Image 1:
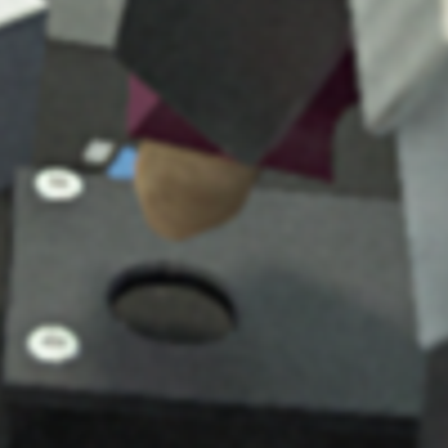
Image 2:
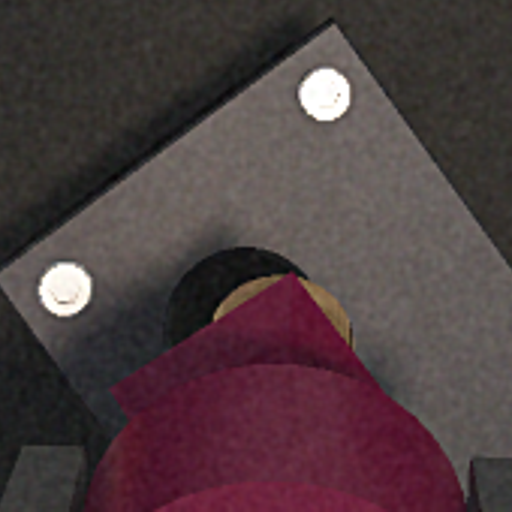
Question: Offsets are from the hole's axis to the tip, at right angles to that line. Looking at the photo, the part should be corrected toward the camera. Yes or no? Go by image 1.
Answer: Yes

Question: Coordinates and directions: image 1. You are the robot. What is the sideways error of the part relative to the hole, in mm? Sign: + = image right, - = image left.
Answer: -2.0 mm

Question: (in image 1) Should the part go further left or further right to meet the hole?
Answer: right

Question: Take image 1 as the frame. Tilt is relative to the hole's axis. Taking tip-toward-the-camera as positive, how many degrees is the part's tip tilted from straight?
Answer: -15 degrees

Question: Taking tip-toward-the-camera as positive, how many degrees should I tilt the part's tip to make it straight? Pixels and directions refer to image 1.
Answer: 15 degrees

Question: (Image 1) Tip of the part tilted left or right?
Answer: Left

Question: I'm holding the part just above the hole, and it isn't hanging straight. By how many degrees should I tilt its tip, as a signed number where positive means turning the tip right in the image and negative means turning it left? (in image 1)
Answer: 11°

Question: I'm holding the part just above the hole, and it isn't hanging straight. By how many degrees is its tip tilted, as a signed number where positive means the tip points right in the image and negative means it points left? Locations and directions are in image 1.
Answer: -11°
